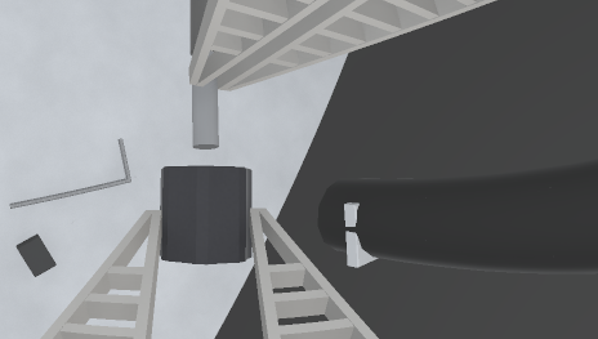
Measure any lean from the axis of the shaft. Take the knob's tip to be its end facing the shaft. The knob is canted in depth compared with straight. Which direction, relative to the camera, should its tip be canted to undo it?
Away from the camera
